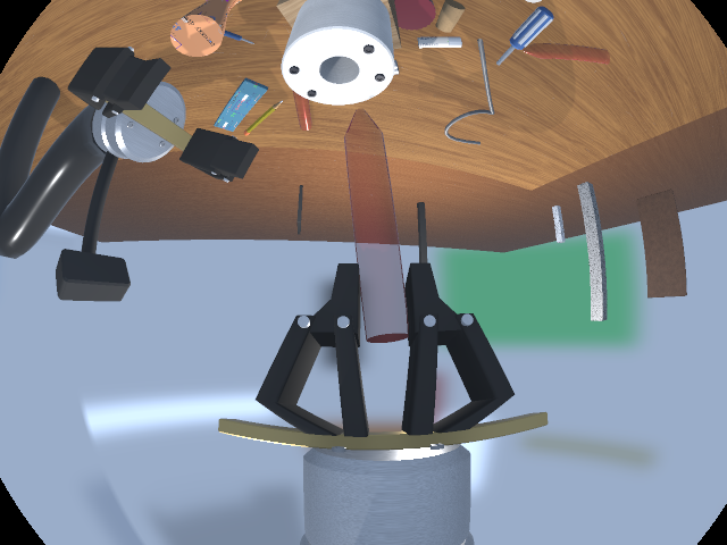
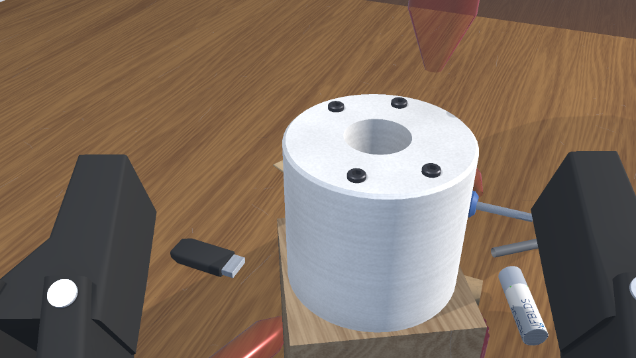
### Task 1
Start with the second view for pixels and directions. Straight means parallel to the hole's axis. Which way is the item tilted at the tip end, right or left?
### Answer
Left
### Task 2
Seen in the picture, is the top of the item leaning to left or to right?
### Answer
right
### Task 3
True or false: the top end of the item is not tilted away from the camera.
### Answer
False
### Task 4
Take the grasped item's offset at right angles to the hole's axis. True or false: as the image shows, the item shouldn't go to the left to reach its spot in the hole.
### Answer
False
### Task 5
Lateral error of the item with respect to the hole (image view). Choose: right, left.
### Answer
Right
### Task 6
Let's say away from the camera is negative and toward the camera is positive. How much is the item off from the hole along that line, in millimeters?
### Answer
-11 mm
